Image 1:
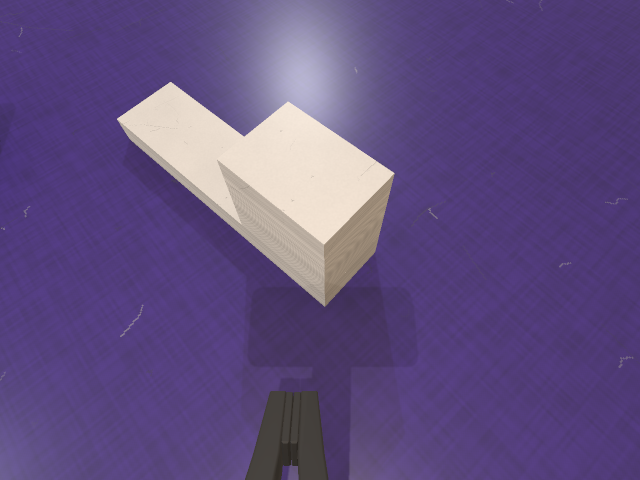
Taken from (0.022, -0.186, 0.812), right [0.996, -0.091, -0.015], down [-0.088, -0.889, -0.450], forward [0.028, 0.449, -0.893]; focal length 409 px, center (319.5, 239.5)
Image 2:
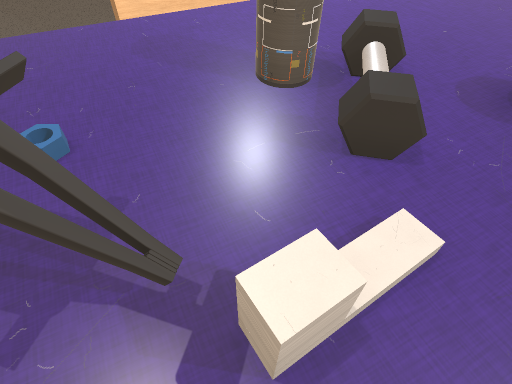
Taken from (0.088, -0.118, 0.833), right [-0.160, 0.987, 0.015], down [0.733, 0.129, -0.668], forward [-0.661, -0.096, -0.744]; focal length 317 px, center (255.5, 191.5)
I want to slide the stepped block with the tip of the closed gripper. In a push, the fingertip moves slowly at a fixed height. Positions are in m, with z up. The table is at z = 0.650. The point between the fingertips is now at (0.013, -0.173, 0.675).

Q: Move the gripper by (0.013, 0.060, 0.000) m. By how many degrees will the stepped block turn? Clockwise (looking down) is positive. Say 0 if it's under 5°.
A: -13

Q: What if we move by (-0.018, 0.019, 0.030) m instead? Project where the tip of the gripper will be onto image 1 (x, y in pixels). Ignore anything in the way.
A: (216, 324)

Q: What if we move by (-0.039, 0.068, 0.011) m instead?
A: (173, 210)

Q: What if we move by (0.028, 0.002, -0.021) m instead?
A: (373, 394)

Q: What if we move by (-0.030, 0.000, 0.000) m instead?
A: (198, 412)

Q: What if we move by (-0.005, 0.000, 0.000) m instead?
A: (277, 404)
